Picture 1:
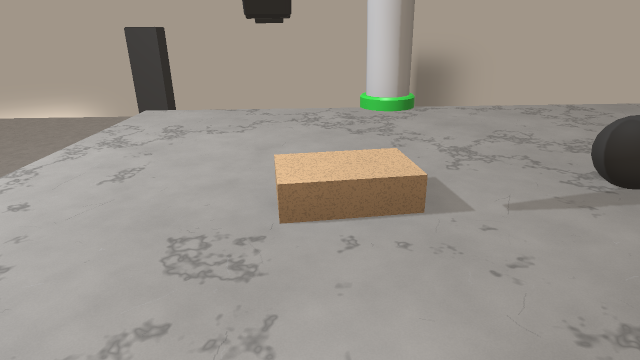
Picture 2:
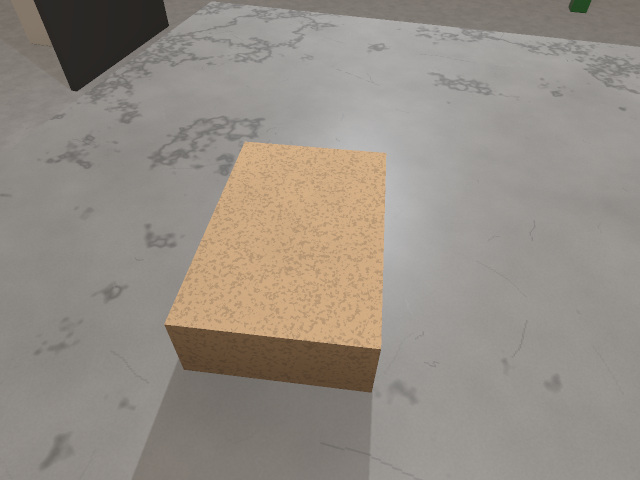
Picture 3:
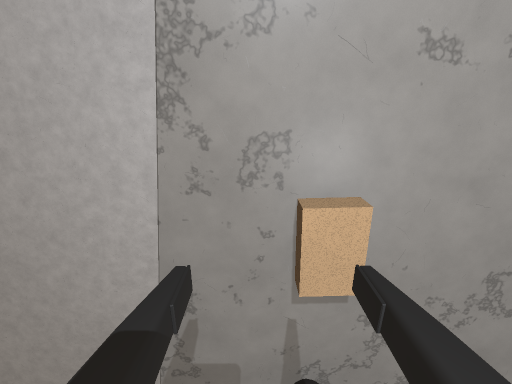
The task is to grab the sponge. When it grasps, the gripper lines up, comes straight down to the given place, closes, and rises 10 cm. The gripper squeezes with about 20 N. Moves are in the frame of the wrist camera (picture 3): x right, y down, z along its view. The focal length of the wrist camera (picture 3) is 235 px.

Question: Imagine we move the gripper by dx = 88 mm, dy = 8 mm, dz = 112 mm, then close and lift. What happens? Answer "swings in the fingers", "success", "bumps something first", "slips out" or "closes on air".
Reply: bumps something first

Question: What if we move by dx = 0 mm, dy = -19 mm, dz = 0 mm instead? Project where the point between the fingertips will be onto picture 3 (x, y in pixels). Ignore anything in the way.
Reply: [272, 242]

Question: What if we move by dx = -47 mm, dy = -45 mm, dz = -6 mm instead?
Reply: [183, 194]

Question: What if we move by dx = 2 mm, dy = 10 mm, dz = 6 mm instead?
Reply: [274, 291]

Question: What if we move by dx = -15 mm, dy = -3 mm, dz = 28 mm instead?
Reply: [246, 257]
